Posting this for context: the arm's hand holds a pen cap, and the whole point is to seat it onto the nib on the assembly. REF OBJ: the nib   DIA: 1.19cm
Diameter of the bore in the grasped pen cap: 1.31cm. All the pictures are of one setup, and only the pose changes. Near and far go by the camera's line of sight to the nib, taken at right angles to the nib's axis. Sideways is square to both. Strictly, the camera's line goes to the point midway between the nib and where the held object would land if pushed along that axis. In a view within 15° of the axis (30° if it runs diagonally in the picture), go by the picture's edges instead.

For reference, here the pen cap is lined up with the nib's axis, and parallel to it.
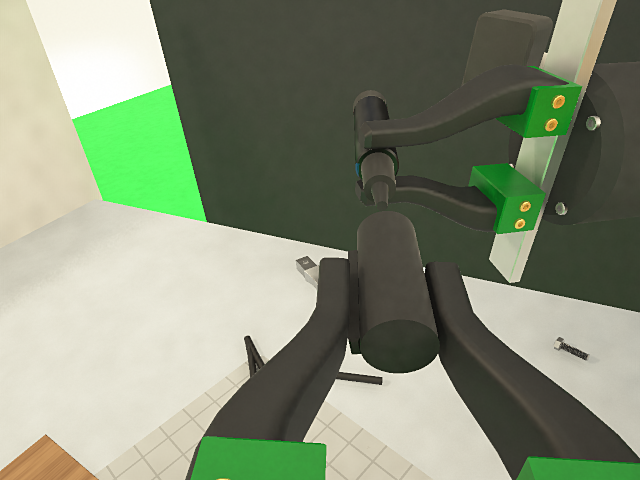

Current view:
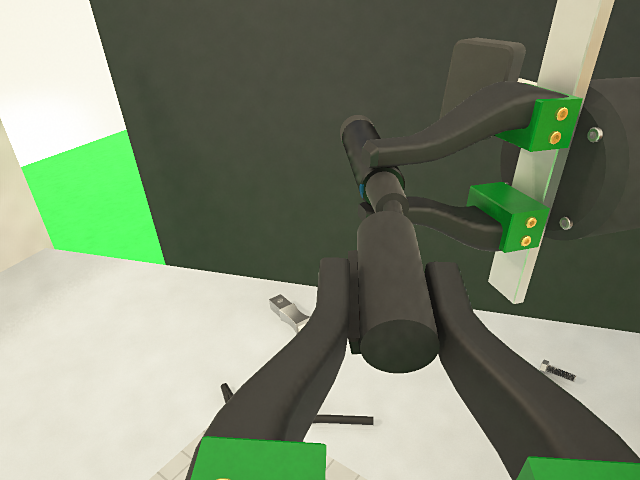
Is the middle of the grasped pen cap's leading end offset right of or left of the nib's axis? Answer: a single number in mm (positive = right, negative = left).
-5
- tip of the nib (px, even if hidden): [399, 225]

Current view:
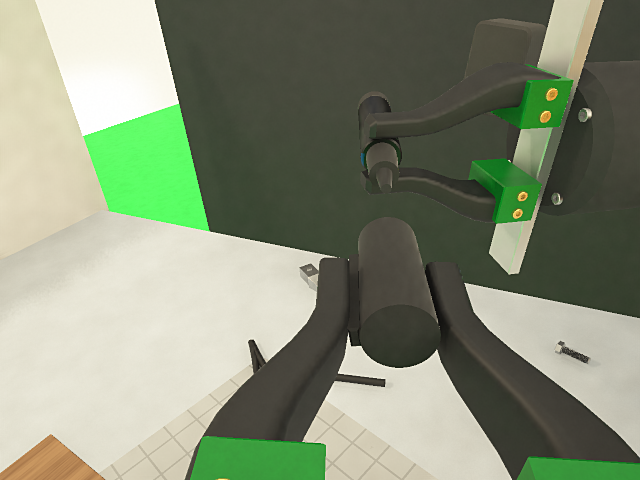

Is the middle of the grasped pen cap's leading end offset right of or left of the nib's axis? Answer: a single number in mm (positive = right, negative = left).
-2
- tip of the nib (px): [386, 188]
